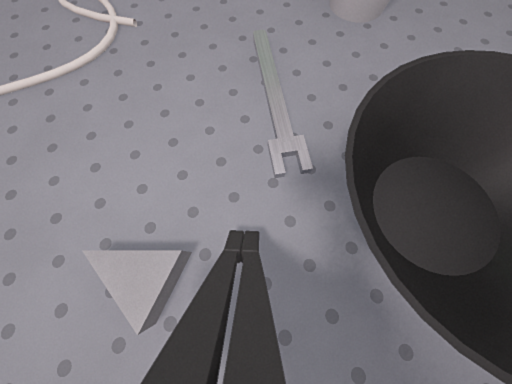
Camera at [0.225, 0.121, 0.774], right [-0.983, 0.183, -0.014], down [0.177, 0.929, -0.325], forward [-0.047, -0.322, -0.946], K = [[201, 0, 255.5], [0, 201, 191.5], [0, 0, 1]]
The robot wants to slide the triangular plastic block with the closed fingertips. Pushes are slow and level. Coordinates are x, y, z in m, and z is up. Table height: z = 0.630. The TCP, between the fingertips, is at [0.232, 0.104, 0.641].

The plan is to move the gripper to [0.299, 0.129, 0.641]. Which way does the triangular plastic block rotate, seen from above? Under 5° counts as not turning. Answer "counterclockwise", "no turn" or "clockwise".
clockwise

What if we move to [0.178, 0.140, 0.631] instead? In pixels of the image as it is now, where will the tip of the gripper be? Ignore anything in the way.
[334, 277]

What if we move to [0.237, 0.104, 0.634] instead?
[238, 238]
